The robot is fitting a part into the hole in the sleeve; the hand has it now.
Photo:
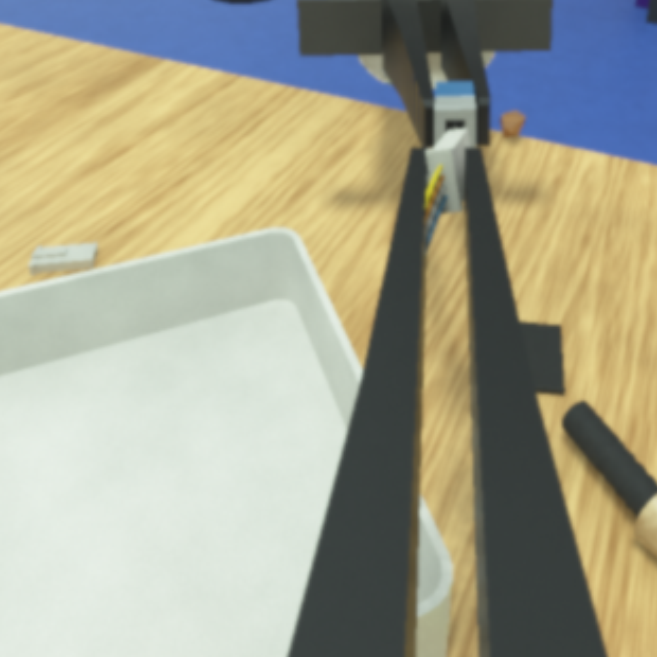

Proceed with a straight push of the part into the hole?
Not yet. Tilt the part's tail end 9° to the right and 8° away from the viewer, pivoting on its tip. Twist it 10° clockwise, as seen from its tail end. Shift the part 1.4 mm to the left and 0.8 mm away from the viewer. Then slide it straight in.
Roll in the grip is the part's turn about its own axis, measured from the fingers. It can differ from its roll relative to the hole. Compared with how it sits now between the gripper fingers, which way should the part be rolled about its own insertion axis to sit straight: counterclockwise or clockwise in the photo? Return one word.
clockwise
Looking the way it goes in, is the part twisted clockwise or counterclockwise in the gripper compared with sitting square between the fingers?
It's twisted counterclockwise in the gripper.
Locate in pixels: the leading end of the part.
(461, 153)
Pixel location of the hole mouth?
(455, 142)
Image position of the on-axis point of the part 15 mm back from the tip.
(450, 170)
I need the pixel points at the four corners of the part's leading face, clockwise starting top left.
(447, 130), (467, 127), (475, 175), (456, 178)
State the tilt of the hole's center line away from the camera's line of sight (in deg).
21°
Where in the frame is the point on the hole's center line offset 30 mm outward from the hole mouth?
(457, 196)
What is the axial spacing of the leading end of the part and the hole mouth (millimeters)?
9.2 mm
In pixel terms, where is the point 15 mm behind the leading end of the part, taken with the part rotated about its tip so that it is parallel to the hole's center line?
(463, 180)
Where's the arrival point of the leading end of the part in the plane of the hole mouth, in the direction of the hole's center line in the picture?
(461, 138)
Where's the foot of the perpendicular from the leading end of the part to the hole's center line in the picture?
(455, 156)
